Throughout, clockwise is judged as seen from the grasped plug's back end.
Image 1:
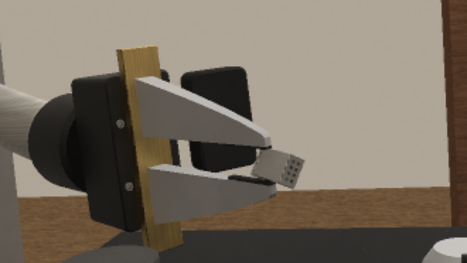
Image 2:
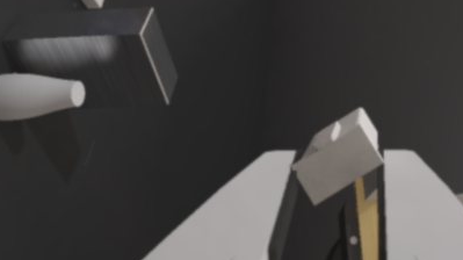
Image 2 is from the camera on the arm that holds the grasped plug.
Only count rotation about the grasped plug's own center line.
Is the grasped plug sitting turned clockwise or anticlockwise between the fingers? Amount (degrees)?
31° anticlockwise
